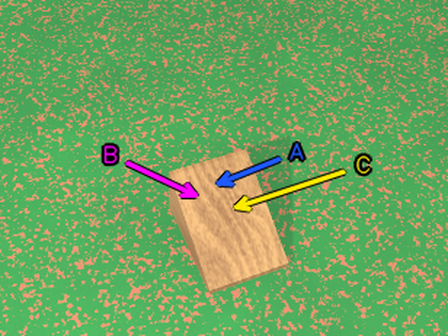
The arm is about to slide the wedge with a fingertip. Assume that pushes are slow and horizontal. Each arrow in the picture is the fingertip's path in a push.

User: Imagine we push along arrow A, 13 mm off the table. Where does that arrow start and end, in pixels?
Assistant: From [279, 159] to [219, 183]

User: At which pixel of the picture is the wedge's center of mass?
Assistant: [221, 213]

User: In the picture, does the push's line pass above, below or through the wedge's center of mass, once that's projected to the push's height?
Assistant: Above it

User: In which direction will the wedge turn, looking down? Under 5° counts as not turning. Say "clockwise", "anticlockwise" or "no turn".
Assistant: anticlockwise
